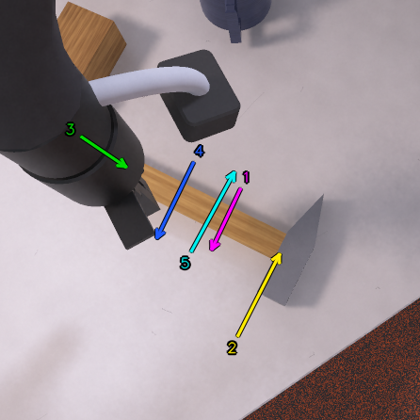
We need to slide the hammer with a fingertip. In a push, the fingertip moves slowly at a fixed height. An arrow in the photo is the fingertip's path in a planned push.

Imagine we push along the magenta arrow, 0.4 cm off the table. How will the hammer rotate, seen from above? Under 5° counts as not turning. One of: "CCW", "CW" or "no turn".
CCW
